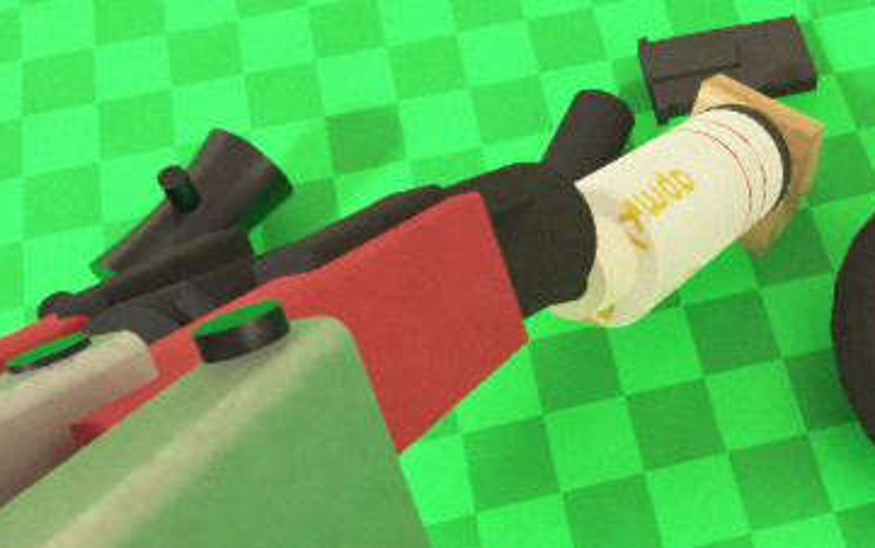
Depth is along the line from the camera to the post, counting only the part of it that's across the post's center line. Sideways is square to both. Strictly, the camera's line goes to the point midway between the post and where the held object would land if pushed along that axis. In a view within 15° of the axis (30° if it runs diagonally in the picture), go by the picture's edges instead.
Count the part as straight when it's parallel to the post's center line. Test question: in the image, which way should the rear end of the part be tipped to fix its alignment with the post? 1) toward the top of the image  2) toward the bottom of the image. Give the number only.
2
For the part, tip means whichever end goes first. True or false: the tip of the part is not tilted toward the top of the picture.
True
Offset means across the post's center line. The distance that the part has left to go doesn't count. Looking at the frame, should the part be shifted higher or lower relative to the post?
Lower
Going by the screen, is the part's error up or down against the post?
The error is up on the screen.
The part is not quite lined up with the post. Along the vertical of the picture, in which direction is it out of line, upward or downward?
Upward
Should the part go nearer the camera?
No
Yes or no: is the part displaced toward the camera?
Yes
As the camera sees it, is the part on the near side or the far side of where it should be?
the near side
